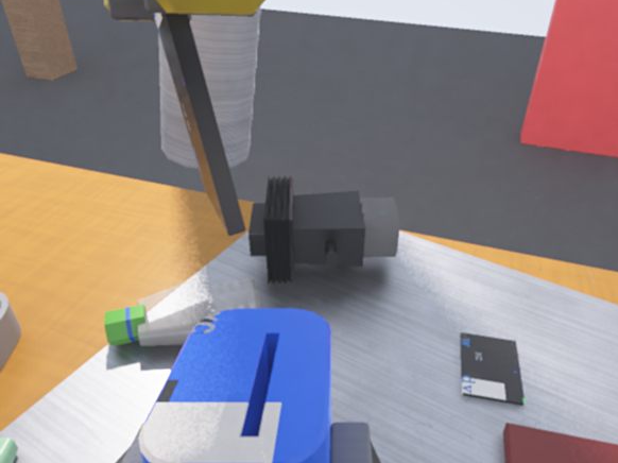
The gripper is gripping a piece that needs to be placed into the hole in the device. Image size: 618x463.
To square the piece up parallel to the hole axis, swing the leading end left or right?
left
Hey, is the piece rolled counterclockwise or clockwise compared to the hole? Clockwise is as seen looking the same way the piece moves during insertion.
counterclockwise
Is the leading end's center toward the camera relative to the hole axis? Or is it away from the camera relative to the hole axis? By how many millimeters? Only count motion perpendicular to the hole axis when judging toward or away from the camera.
away, 1.2 mm
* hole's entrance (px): (262, 376)
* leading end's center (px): (222, 208)
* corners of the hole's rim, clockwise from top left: (266, 332), (279, 332), (258, 435), (239, 435)
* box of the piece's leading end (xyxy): [205, 188, 246, 237]
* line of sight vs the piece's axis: 74°
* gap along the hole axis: 27.2 mm
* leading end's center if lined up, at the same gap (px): (252, 209)
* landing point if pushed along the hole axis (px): (236, 374)
